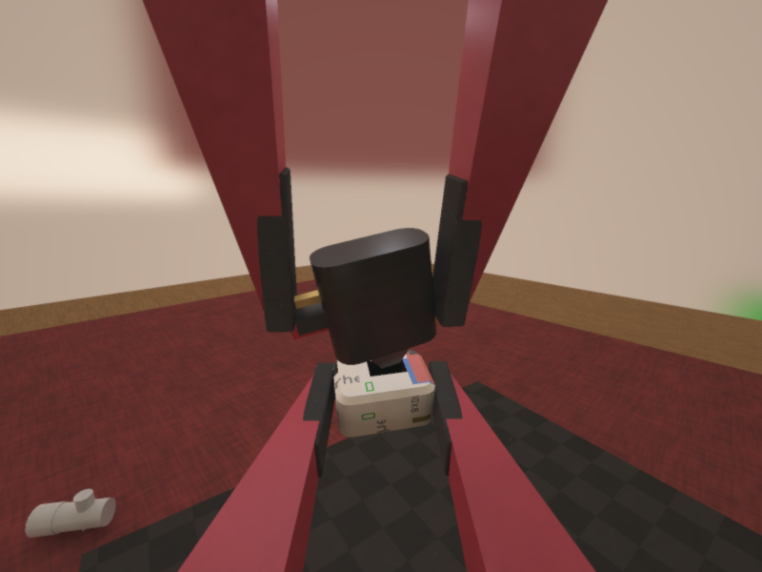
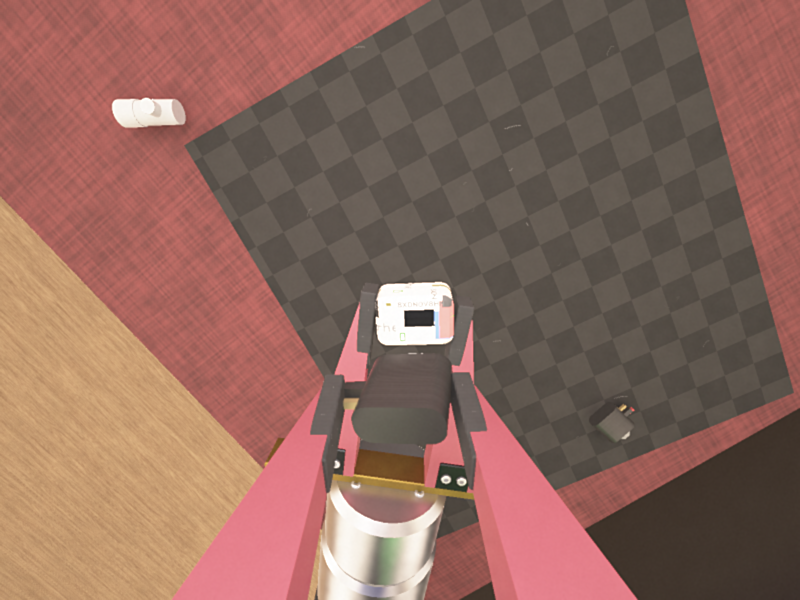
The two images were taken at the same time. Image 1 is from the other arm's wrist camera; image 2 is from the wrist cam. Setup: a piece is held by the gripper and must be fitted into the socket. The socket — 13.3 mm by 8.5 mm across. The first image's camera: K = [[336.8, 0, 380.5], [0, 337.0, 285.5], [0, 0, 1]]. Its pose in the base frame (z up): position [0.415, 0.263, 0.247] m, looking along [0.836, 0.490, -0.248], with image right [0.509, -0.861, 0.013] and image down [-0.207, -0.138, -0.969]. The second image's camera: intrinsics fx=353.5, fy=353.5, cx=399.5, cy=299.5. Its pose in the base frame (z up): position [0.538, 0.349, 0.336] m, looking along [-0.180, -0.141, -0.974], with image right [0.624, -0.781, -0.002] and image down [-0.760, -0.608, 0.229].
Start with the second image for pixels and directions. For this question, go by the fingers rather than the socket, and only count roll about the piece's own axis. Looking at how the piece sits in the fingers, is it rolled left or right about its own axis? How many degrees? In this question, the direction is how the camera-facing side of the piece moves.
left, 9°

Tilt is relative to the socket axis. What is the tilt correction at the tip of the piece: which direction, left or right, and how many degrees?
Left, 8°

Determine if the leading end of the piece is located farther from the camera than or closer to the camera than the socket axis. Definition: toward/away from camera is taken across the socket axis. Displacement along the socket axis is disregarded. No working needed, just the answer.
farther

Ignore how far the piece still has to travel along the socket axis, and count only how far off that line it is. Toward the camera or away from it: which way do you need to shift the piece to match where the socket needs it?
Toward

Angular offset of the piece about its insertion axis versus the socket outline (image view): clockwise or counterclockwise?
counterclockwise

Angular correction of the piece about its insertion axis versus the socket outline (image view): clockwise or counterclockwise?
clockwise

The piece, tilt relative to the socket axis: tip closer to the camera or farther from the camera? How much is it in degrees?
closer, 1°

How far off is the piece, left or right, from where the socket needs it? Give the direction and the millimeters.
1 mm left

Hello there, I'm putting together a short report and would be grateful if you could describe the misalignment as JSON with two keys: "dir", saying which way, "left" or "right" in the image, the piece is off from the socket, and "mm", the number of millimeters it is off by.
{"dir": "left", "mm": 1}
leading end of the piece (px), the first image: [389, 362]
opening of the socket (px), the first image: [386, 366]
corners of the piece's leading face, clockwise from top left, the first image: [378, 361], [396, 355], [400, 362], [381, 368]
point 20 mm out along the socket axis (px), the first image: [386, 318]
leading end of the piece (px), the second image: [416, 357]
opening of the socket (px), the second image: [419, 318]
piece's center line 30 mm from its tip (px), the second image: [403, 407]
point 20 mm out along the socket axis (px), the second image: [419, 342]
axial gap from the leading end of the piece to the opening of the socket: 12 mm
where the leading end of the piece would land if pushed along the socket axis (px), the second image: [416, 342]
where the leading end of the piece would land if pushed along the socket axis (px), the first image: [389, 390]
